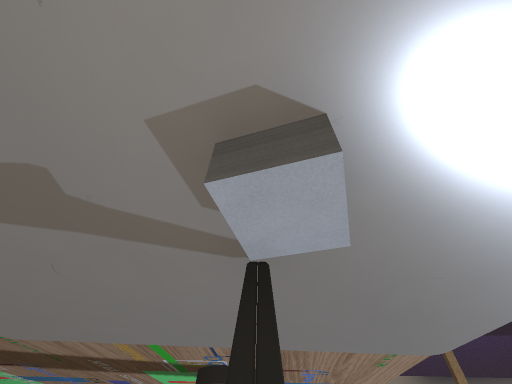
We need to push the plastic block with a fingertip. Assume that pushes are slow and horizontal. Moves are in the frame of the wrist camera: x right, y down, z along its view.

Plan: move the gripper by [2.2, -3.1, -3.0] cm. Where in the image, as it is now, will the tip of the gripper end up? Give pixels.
[316, 208]

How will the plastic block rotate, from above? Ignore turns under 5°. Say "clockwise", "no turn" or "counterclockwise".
counterclockwise
